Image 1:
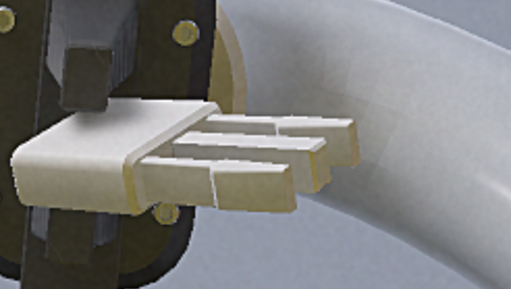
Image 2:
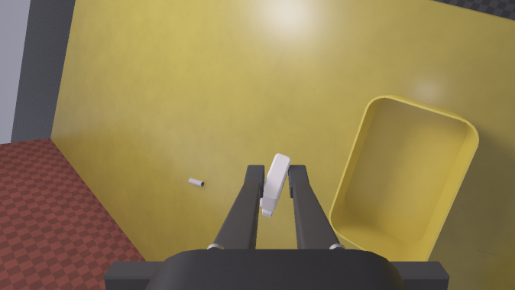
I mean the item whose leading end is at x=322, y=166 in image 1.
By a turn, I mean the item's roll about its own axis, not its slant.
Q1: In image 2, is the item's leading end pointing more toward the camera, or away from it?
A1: away
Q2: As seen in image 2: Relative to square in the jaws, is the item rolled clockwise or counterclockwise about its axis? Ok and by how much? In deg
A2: clockwise, 20°
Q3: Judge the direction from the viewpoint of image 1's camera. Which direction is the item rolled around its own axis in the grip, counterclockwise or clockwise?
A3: counterclockwise
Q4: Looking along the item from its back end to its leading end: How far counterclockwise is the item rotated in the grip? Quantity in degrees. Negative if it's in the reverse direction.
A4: -20
